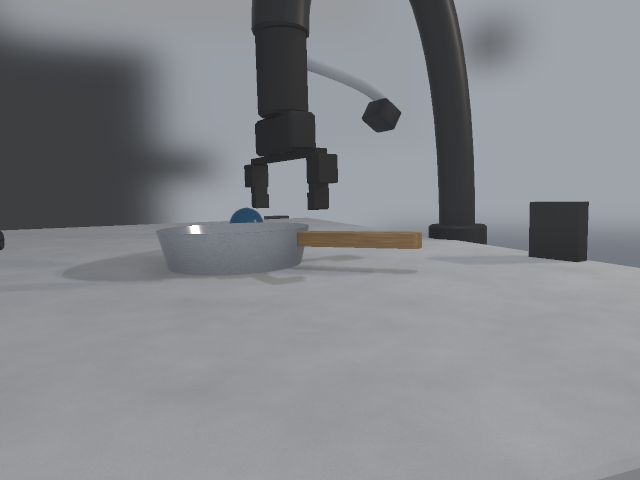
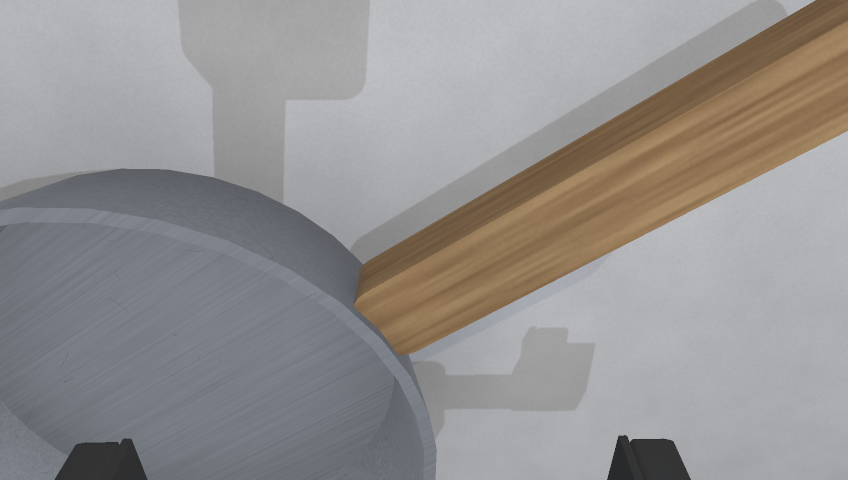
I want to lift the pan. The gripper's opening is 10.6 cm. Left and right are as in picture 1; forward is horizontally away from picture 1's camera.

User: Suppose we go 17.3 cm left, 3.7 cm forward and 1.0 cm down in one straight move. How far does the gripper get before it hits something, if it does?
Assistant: All the way
